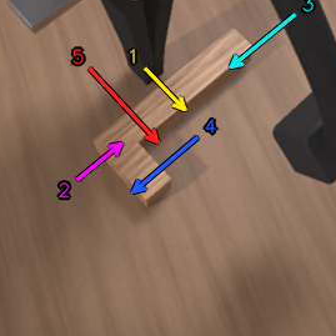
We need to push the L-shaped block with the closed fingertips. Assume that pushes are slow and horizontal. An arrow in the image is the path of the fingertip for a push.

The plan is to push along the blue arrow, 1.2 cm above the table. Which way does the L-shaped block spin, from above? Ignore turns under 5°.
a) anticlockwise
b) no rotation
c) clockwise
c
